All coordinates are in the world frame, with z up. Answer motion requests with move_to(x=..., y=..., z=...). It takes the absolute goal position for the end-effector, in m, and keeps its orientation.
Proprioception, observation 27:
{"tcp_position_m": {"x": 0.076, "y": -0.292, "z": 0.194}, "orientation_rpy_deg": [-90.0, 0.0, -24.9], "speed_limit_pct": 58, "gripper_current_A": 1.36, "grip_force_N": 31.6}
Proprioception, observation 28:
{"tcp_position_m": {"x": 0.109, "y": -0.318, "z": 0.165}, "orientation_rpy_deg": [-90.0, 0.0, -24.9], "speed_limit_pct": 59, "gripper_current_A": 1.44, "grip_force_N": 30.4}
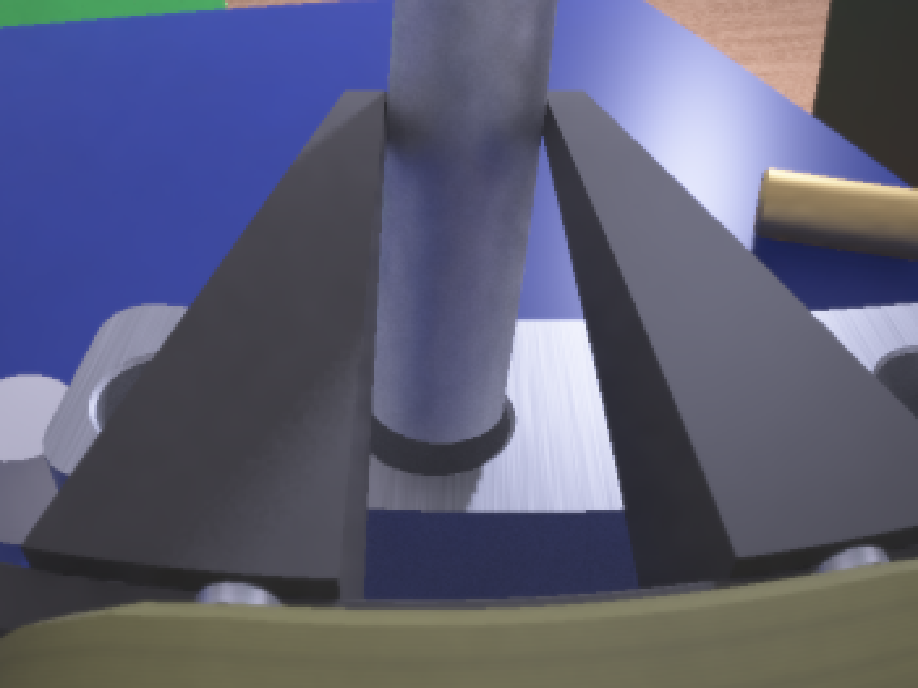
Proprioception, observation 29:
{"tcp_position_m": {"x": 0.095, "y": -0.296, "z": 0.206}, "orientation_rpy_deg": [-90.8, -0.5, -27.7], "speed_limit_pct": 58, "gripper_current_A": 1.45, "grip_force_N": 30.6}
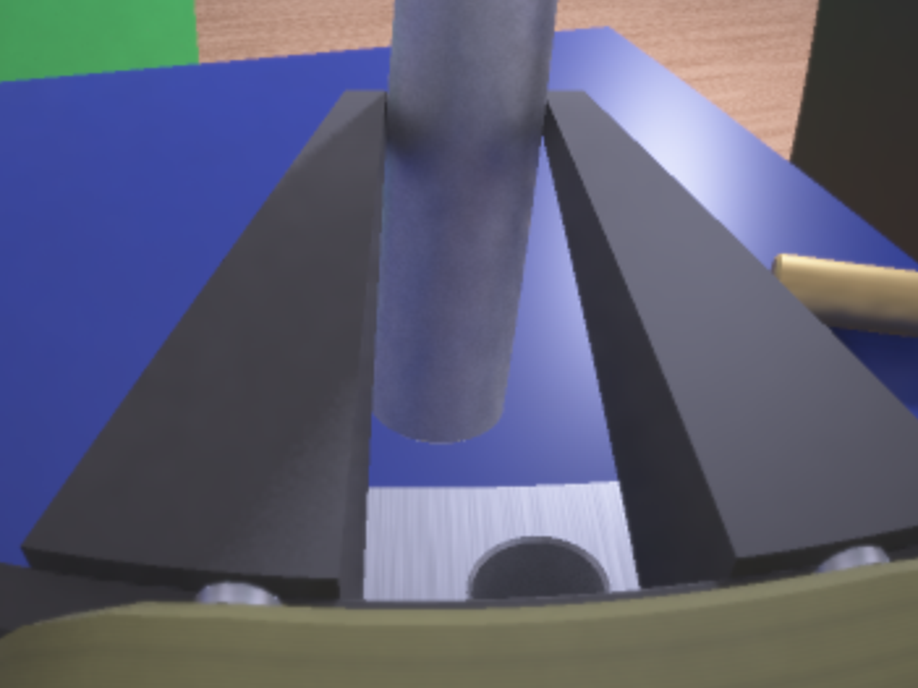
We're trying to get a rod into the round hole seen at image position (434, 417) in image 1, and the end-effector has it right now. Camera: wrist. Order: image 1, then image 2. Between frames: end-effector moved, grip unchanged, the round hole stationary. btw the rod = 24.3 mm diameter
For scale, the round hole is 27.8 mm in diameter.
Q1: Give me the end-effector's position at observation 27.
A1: {"x": 0.076, "y": -0.292, "z": 0.194}
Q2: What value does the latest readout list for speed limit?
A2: 58%
